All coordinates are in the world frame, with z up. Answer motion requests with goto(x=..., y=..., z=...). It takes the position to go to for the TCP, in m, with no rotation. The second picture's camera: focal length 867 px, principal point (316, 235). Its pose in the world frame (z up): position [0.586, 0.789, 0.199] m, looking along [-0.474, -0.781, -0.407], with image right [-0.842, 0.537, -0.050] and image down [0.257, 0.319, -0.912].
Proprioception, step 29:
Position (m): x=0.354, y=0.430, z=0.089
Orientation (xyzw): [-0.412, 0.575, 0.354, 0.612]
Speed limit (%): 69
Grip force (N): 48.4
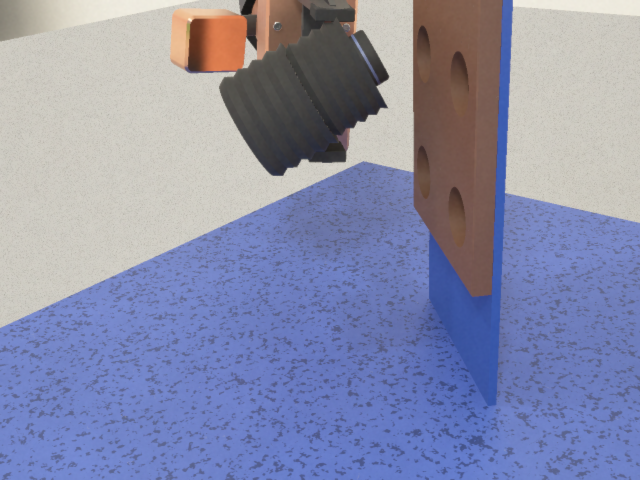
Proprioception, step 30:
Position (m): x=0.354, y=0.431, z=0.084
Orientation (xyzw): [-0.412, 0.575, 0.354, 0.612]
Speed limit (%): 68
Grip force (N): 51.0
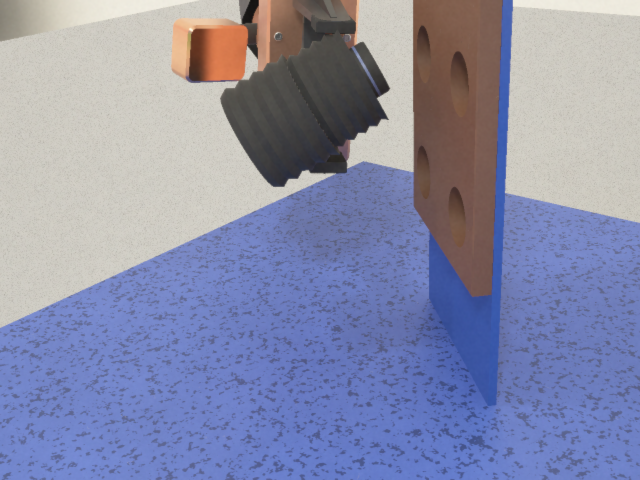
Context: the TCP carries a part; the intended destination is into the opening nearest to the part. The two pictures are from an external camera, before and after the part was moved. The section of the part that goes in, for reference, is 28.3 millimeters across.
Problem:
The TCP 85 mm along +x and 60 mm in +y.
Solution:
goto(x=0.439, y=0.491, z=0.084)

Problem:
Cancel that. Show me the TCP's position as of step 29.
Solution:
x=0.354, y=0.430, z=0.089

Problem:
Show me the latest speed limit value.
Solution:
68%

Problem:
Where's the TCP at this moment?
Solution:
x=0.354, y=0.431, z=0.084
